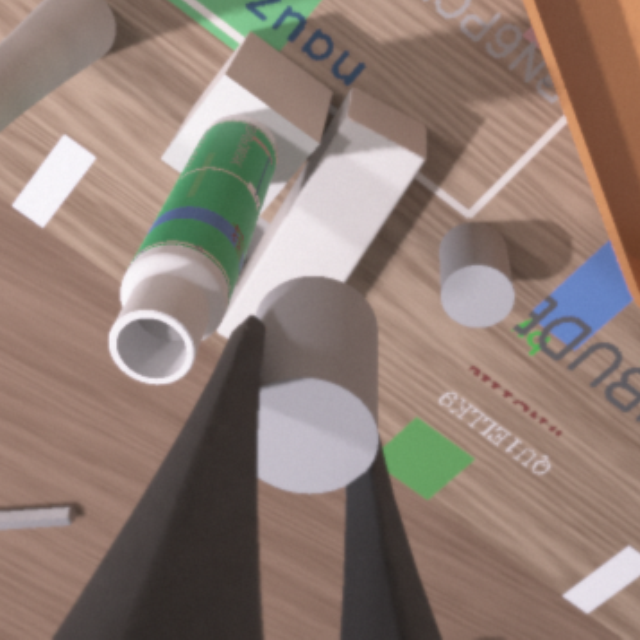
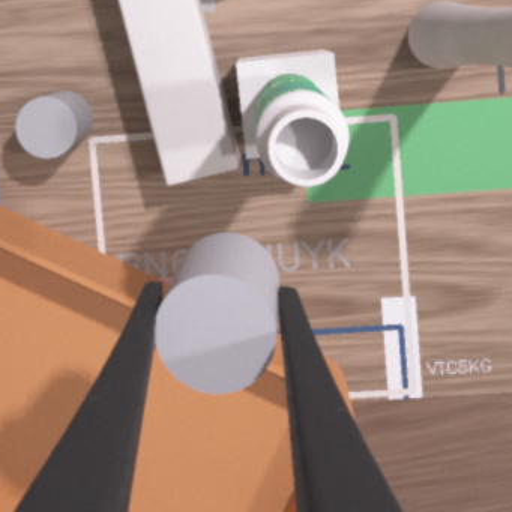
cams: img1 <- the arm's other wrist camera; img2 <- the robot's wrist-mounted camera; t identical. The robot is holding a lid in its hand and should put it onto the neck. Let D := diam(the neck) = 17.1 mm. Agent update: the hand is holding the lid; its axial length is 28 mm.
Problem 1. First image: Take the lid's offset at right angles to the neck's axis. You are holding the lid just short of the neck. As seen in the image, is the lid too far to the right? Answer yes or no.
Yes
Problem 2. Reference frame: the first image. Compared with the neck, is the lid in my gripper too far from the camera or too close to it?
It's too close to the camera.
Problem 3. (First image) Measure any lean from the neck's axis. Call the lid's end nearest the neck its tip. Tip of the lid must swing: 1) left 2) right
2
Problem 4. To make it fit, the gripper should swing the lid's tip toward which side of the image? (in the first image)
Right
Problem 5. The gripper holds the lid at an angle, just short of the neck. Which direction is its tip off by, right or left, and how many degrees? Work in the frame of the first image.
Left, 3 degrees
